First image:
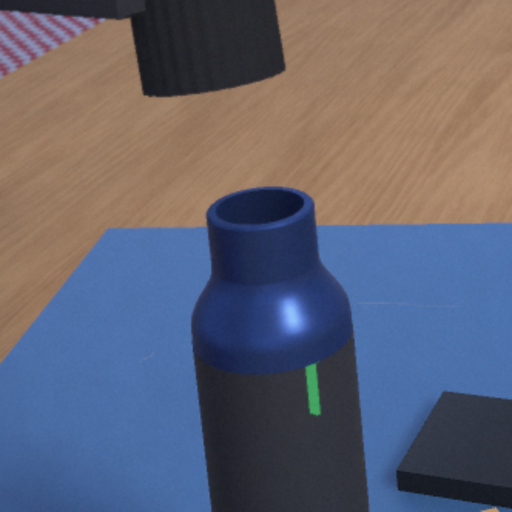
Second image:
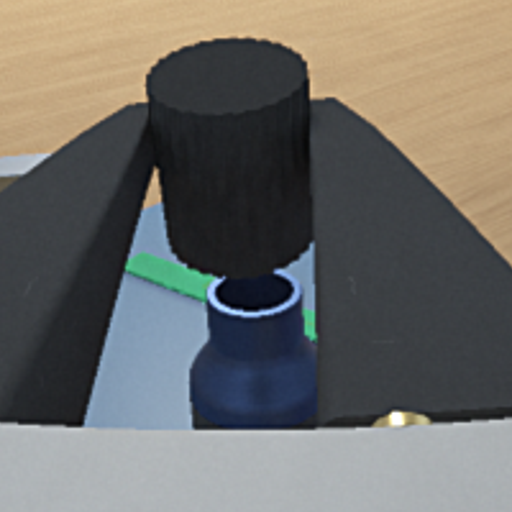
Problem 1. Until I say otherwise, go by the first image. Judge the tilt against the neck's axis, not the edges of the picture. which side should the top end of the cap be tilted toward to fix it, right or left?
right

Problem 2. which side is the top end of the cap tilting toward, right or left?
left

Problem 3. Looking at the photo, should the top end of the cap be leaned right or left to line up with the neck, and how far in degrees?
Right, 3°

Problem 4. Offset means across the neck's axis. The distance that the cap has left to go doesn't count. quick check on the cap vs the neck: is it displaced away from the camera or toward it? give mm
away from the camera, 10.8 mm

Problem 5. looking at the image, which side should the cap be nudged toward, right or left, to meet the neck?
right

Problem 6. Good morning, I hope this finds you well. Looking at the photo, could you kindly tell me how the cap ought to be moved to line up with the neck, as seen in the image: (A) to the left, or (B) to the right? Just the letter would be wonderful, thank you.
B

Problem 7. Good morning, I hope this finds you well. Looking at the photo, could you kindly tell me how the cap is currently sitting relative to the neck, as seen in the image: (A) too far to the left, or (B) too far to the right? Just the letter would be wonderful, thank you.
A

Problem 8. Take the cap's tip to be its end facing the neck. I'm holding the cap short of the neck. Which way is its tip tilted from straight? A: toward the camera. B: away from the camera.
A
